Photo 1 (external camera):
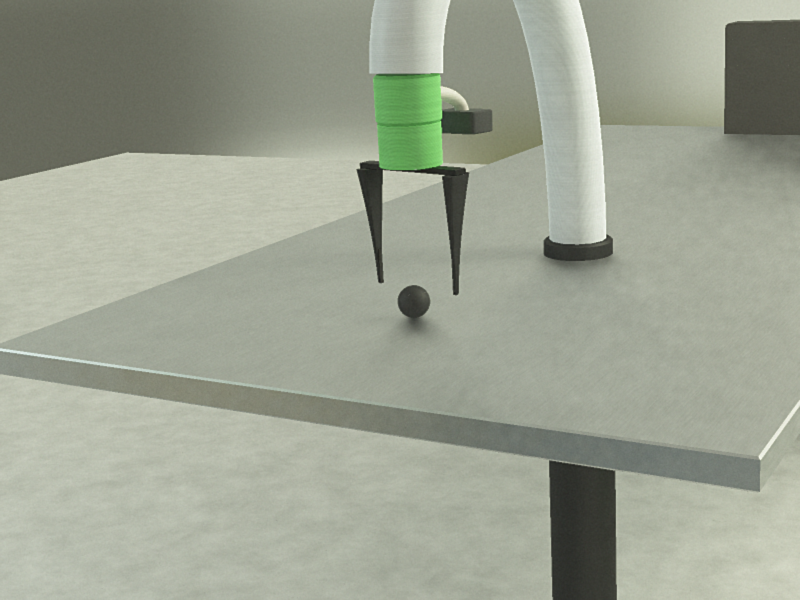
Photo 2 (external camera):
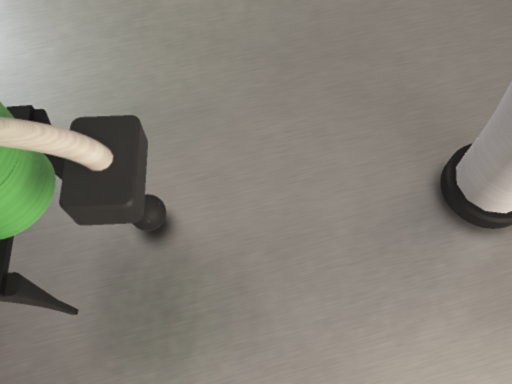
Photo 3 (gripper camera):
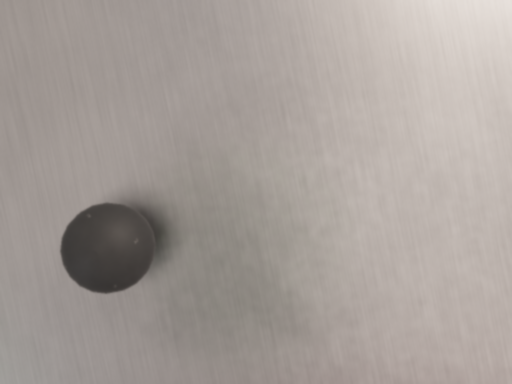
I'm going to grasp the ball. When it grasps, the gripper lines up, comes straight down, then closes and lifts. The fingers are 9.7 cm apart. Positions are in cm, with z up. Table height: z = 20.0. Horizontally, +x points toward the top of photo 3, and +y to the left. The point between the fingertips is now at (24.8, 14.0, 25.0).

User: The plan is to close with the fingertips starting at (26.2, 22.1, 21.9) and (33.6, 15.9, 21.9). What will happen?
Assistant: It's held firmly, and lifts cleanly.
